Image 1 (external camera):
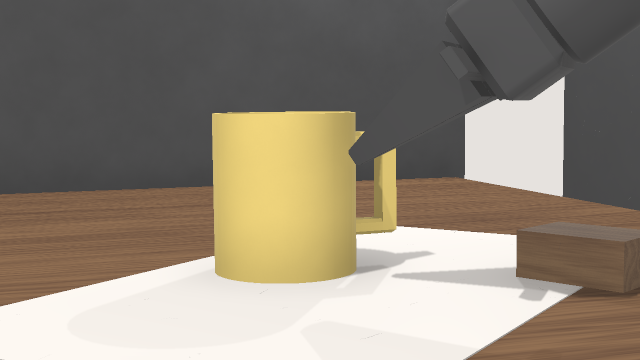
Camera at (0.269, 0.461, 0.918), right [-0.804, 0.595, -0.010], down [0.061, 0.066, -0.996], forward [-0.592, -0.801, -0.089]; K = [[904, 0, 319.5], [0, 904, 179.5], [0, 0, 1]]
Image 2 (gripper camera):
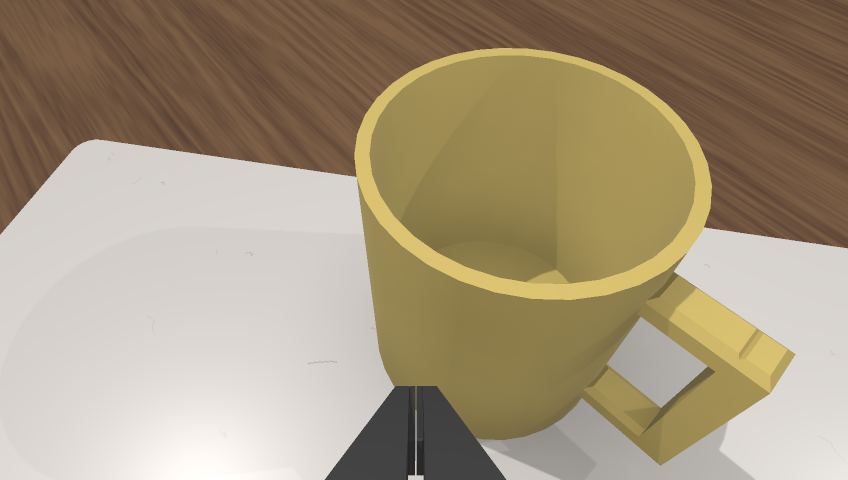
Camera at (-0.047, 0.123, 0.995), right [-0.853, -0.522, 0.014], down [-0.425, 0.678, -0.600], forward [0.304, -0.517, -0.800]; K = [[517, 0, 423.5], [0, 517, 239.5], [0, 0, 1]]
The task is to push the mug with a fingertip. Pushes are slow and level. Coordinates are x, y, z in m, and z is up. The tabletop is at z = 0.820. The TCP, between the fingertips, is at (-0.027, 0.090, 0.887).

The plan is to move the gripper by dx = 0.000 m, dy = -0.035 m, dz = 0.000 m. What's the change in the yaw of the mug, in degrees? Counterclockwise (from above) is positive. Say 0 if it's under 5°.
0

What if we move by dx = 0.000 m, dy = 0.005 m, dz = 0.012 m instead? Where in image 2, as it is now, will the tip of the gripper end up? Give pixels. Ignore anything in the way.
(401, 404)

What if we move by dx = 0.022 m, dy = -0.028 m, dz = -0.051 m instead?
(403, 348)

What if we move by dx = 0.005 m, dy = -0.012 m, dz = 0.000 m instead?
(425, 344)

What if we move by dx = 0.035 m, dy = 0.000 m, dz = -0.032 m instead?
(311, 377)

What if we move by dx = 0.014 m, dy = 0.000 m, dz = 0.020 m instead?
(351, 325)

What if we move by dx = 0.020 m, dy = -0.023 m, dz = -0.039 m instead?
(399, 348)
